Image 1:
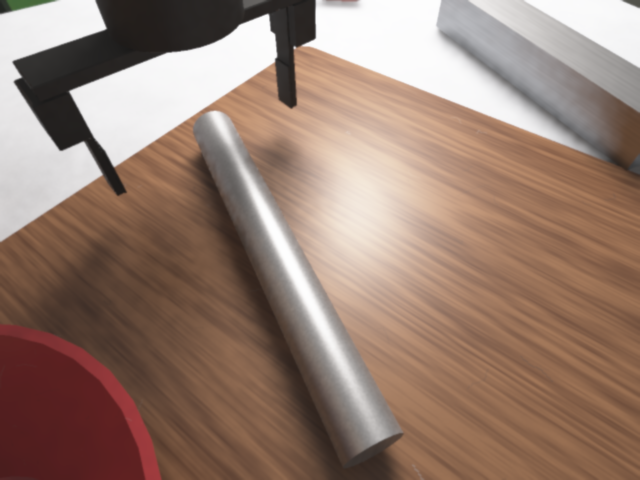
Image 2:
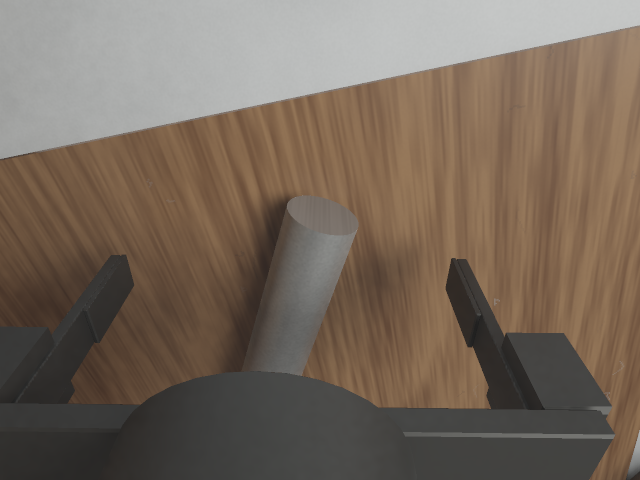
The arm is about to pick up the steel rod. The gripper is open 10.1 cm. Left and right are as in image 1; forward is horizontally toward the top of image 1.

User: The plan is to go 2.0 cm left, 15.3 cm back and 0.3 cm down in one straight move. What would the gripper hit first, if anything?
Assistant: The steel rod
